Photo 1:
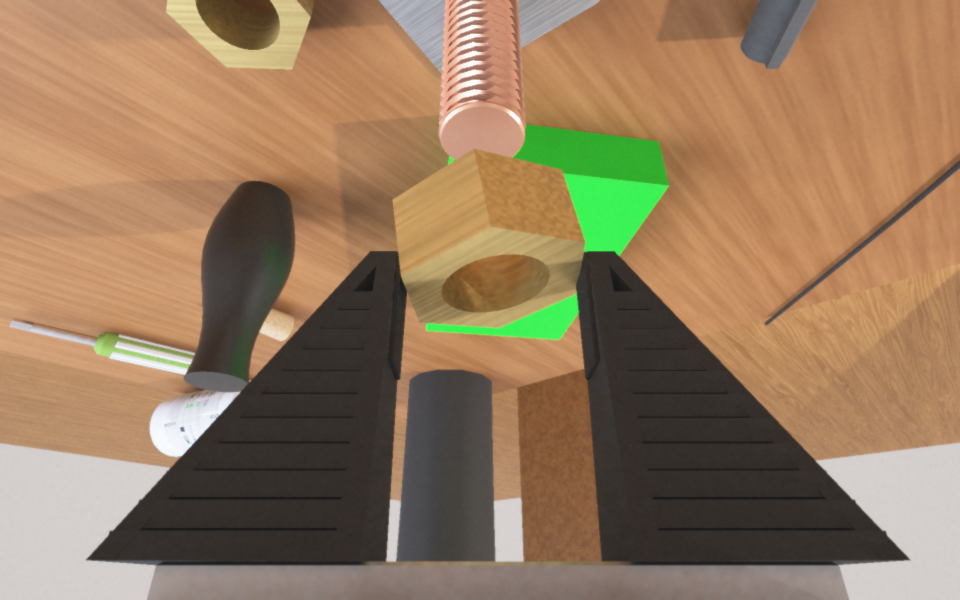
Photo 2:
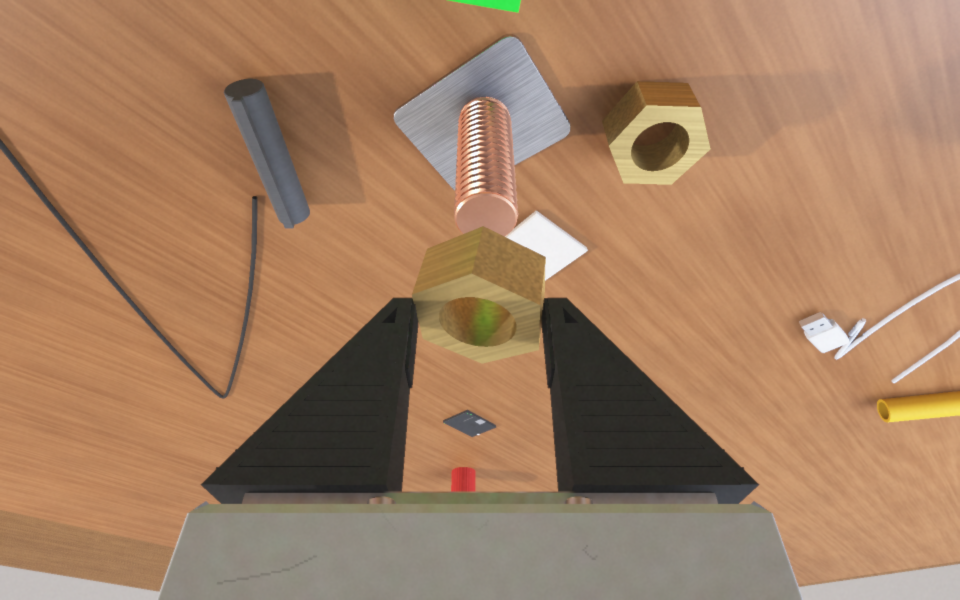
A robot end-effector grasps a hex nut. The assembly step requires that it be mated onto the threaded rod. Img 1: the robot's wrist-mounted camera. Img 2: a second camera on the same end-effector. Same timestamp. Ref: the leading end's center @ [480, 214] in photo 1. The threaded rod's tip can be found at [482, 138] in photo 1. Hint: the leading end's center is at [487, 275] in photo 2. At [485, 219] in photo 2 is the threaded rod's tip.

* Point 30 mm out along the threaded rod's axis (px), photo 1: [482, 249]
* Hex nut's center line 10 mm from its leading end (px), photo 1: [489, 254]
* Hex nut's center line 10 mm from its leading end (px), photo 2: [481, 302]
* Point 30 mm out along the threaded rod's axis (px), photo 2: [486, 293]
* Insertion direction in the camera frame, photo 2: [0.00, -0.76, 0.65]
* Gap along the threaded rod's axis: 22.2 mm
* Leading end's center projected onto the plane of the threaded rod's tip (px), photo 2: [486, 222]
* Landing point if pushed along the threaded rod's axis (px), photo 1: [480, 134]

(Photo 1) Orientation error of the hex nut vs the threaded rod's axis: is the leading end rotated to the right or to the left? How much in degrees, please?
Left, 10 degrees

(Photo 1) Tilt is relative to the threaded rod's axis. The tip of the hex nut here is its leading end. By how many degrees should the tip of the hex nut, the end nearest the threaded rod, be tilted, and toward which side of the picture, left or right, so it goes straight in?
10° to the right

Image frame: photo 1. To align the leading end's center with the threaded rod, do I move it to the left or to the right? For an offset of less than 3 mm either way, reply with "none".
none

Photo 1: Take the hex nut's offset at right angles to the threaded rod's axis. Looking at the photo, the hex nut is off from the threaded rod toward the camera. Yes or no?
Yes

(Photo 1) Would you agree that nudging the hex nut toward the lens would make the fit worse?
Yes
